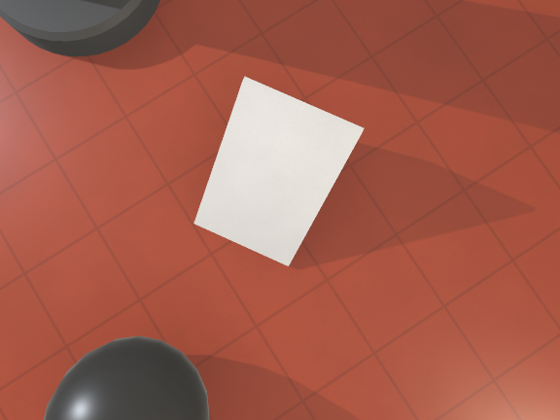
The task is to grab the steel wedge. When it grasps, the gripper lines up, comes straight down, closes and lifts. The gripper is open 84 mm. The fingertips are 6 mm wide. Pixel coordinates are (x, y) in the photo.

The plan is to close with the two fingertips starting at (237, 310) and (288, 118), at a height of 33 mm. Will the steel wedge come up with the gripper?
No.
